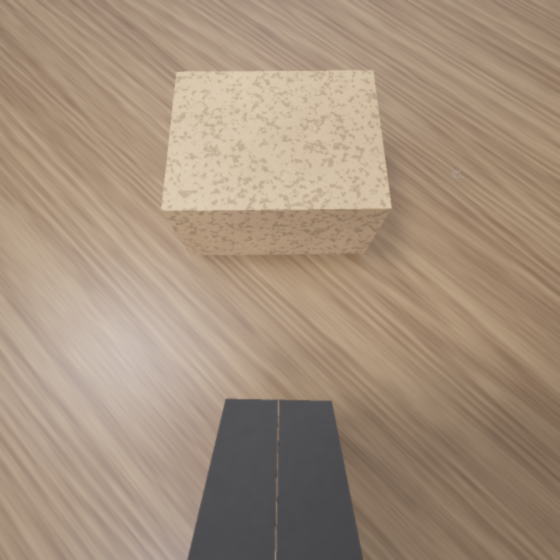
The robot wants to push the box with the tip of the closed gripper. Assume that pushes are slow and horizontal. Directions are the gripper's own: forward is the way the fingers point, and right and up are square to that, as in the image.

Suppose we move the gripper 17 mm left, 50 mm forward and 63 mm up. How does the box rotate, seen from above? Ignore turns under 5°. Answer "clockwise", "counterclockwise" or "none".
clockwise

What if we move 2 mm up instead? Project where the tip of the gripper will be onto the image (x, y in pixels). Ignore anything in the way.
(278, 412)

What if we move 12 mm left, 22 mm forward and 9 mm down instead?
(242, 389)

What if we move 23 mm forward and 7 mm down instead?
(278, 383)

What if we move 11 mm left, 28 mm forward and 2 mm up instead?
(247, 354)

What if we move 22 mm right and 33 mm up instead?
(378, 303)
